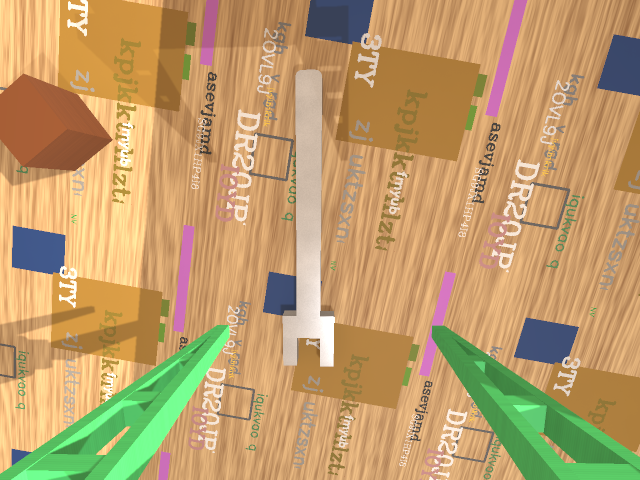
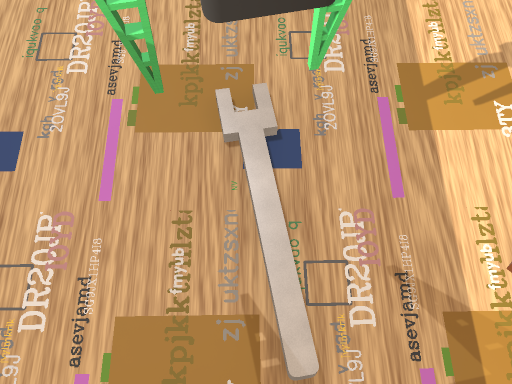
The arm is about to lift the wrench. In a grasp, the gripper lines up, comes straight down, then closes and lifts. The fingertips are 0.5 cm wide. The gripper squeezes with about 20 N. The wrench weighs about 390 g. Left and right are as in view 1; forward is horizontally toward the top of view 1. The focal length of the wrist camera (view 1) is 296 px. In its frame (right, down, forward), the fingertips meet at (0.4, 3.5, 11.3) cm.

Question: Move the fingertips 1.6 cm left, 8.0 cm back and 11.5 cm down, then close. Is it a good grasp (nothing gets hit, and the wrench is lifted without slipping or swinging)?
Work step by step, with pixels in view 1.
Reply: Open fingertips: (261, 357) and (357, 358)
Their height above the table: 0.7 cm
Way in: clear.
The fingers overlap it by 0.3 cm from their tips.
Width at the pads: 3.9 cm
Once gripped, the pads press on it head-on.
Weight: about 390 g
Center of mass: (309, 242), 9.4 cm horizontally from the middle of where it's gripped
That's more twist than the pads can resist.
Answer: No

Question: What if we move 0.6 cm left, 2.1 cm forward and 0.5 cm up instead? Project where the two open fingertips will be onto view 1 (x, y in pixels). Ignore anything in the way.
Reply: (204, 282) and (423, 282)

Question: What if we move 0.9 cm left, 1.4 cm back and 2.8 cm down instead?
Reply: (231, 331) and (391, 331)
